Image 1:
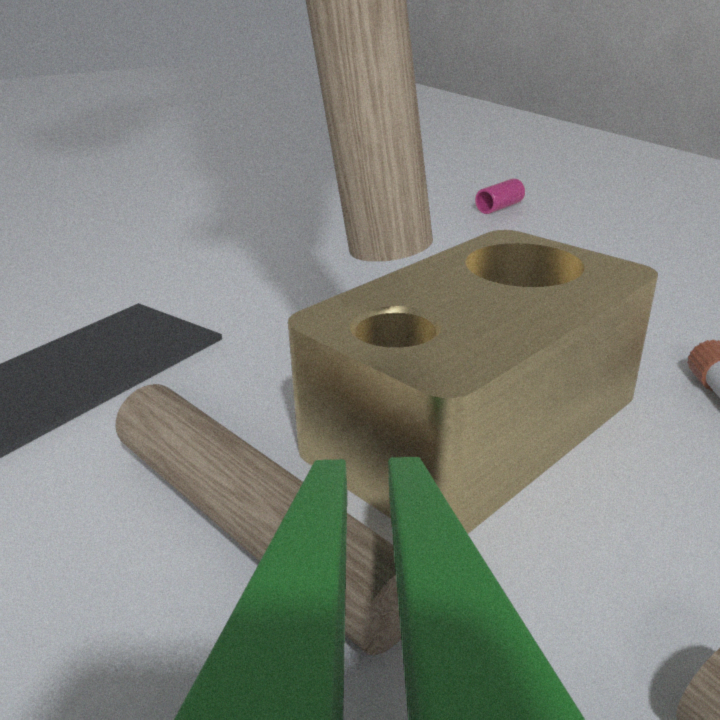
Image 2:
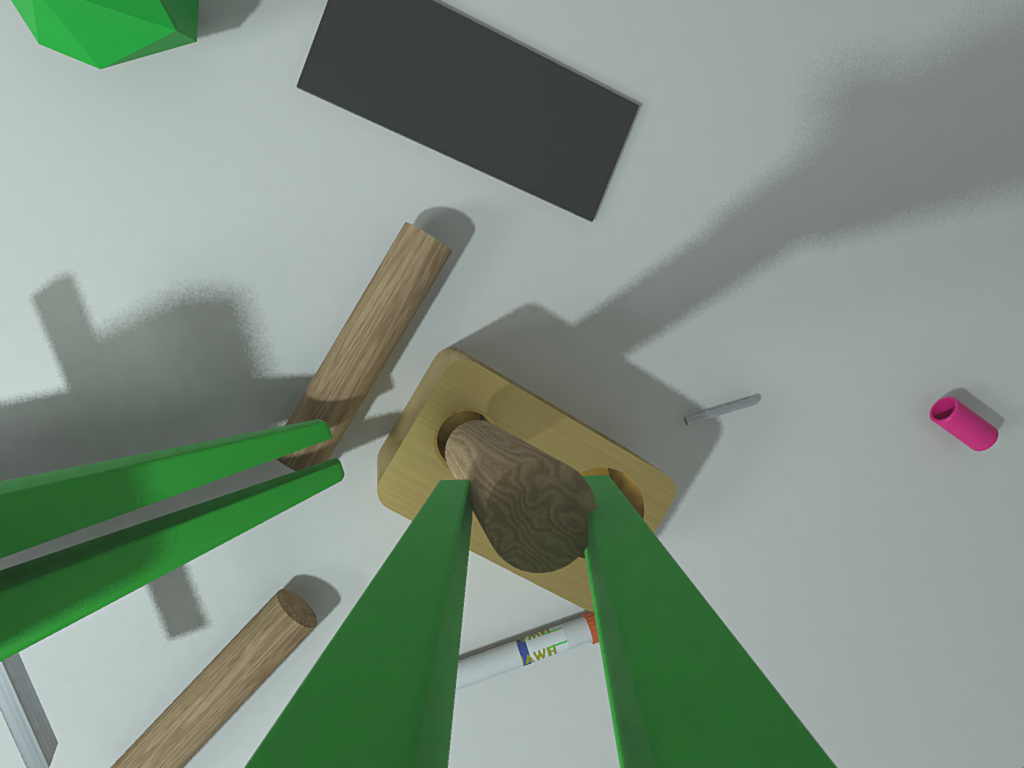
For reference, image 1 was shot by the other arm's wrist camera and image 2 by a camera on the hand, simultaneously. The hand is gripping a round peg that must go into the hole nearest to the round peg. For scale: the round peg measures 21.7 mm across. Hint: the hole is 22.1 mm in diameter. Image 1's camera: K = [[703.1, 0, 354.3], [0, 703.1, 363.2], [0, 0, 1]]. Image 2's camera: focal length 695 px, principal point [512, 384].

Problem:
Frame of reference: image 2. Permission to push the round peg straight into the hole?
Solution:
Not yet. Tilt the round peg's rear end 8° down in the image, pivoting on its tip. Shift the round peg 0.6 mm left and 1.4 mm down in the image. Then push it straight in.
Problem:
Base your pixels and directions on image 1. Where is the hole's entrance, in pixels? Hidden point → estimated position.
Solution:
[395, 325]
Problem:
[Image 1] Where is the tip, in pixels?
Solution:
[390, 245]
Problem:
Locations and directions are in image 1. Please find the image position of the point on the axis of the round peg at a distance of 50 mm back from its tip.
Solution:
[360, 34]
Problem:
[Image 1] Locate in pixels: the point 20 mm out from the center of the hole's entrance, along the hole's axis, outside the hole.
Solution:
[395, 256]
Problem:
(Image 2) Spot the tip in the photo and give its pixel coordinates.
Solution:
[477, 452]
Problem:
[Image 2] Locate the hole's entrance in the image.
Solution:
[467, 440]
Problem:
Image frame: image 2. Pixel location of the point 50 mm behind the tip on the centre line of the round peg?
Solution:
[498, 473]
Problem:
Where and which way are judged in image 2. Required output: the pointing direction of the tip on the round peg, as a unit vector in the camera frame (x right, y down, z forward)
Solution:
[-0.17, -0.02, 0.99]
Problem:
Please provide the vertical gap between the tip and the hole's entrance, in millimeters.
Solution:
22.8 mm
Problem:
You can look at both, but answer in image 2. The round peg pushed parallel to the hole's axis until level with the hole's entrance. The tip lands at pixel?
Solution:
[468, 437]
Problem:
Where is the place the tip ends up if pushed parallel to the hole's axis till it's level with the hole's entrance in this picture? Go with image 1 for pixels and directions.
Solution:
[390, 324]
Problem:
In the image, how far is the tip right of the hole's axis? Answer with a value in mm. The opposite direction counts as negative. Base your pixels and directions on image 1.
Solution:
-1.2
